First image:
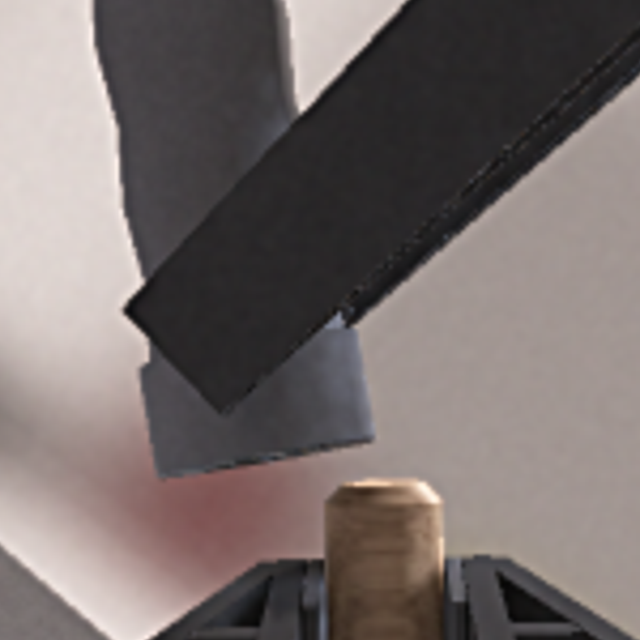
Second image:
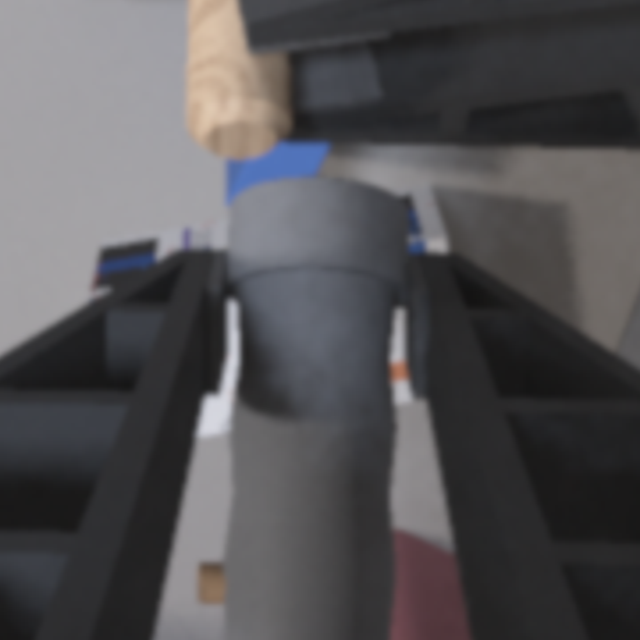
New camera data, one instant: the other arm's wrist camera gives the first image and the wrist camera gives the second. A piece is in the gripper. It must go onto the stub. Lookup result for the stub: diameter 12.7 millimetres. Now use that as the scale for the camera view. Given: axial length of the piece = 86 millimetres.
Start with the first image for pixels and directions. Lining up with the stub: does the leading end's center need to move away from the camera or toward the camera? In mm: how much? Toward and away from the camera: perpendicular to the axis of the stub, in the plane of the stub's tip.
away, 9.5 mm

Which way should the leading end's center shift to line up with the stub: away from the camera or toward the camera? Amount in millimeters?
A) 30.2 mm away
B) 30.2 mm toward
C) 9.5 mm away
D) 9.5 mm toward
C

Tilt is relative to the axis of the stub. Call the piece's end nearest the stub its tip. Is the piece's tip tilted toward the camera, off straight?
Yes.

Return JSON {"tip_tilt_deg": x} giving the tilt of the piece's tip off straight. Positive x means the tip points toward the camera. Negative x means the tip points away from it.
{"tip_tilt_deg": 4}

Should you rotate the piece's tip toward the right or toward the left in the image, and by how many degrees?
Toward the left, 9°

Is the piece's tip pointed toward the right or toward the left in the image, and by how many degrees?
Toward the right, 9°

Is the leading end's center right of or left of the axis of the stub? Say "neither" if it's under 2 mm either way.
left

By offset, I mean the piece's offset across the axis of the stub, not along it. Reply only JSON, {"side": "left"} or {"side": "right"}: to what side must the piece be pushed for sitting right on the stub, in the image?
{"side": "right"}
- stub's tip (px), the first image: (382,482)
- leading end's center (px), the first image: (267,460)
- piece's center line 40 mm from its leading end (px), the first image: (199,76)
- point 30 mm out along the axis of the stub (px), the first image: (376,202)
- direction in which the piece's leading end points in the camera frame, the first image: [0.17, 0.98, -0.04]
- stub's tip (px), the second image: (239,140)
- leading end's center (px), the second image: (318,208)
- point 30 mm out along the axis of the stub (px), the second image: (244,370)
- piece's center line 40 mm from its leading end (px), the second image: (310,529)
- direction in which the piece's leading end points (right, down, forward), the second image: [0.03, -0.92, 0.39]
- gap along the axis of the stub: 3.2 mm
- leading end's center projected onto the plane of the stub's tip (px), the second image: (317,187)
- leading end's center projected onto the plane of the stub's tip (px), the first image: (268,491)

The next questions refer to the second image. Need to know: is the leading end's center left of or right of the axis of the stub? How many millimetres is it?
right, 9.5 mm

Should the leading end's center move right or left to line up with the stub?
left
